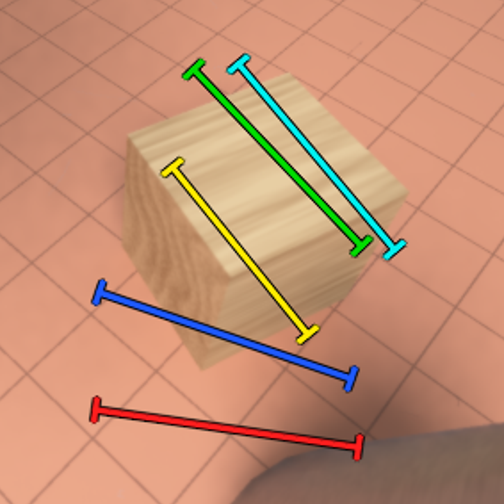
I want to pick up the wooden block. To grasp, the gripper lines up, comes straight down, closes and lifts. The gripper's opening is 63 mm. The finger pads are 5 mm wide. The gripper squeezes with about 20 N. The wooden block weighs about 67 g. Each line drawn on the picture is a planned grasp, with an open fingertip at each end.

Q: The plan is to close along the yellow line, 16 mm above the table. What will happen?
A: It's held firmly, and lifts cleanly.
